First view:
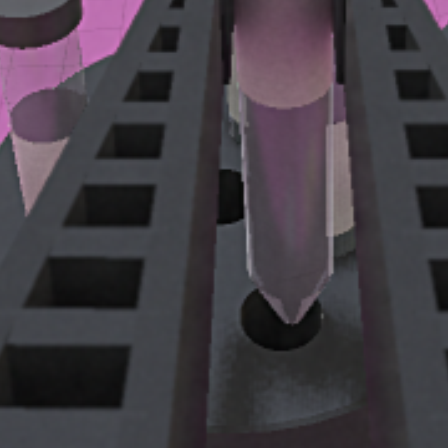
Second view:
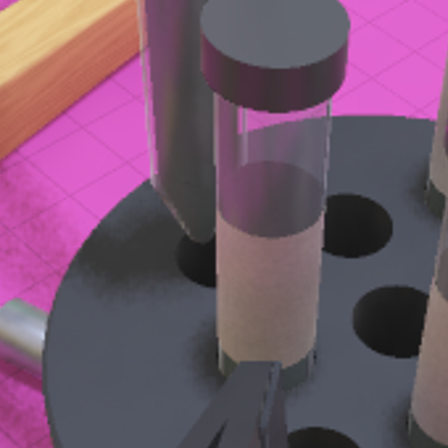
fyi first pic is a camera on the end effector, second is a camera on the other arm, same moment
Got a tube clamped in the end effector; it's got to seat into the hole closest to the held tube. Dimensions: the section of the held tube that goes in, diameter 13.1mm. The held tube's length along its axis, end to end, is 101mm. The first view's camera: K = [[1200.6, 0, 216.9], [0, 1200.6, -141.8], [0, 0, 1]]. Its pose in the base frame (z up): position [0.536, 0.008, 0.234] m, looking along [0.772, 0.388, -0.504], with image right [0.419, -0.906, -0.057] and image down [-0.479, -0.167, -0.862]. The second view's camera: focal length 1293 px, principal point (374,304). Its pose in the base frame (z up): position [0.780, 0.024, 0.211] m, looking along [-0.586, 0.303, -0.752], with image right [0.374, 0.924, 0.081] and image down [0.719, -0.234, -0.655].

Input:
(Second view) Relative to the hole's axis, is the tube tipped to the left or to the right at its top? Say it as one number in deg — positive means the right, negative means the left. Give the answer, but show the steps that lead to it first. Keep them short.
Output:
Leading end at (201,235)
30 mm back along its center line: (194,71)
If it were straight, that would be at (196,71)
The difference has a component of 2.5 px to the left
At about 7.93 px/mm, that's 2.5 / 7.93 = 0.3 mm
Its top leans asin(0.3 / 30) = 1° that way, so its leading end points to the right
Answer: -1
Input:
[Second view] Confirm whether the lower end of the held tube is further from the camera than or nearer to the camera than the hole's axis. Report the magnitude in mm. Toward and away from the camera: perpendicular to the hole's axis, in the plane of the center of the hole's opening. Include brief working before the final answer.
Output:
The second view: leading end at (201,235), hole at (222,254)
The first view: leading end at (291,315), hole at (281,315)
Let g be the gap along the axis, d the offset away from the second view's camera, and s the offset to the right in the second view
s ≈ -2.9 mm
In the second view it looks 2.8 mm out along the axis: 0.68 g + 0.73 d + 0.01 s = 2.8
In the first view it looks -0.1 mm out along the axis: 0.63 g - 0.59 d + 0.51 s = -0.1
Solving: g = 3.1 mm, d = 1.0 mm
Answer: further, 1.0 mm
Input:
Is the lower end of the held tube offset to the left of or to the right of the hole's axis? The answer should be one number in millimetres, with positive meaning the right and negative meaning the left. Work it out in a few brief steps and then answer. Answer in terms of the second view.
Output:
Leading end at (201,235), hole at (222,254)
Gap along the axis ≈ 3.1 mm
Pushed straight in, it lands at (201,249)
Its miss has a component of 20.2 px to the left
Scale that way ≈ 6.88 px/mm
Offset = 20.2 / 6.88 = 2.9 mm
Answer: -2.9
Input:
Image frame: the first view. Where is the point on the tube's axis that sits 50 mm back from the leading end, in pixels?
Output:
(284,75)
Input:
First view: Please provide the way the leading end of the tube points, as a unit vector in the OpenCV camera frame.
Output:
[0.05, 0.86, 0.51]
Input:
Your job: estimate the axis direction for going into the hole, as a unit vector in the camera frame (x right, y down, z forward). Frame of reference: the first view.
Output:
[0.06, 0.86, 0.50]
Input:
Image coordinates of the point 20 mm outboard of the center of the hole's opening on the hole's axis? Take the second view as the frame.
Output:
(220,152)
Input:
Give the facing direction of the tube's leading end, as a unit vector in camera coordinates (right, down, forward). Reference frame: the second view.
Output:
[-0.07, 0.65, 0.75]
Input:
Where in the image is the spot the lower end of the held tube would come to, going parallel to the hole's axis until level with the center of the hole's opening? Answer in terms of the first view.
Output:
(291,328)
